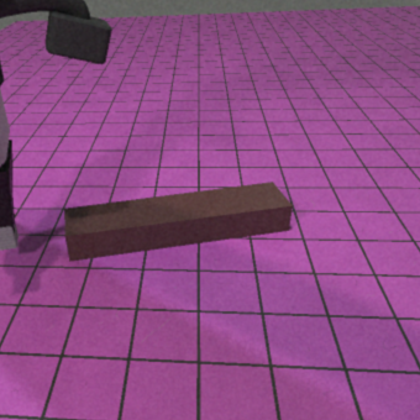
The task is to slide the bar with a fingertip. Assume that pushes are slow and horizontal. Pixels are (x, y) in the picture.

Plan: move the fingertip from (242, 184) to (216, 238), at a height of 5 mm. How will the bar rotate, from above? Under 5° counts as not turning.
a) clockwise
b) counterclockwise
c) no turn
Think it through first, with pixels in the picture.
In the picture, it goes mostly down.
The center of mass is at (176, 219). Projected to the push's height, it's at (176, 227).
The push's line passes right of the center of mass.
Pushing down, right of the center of mass, turns it clockwise.
Answer: a
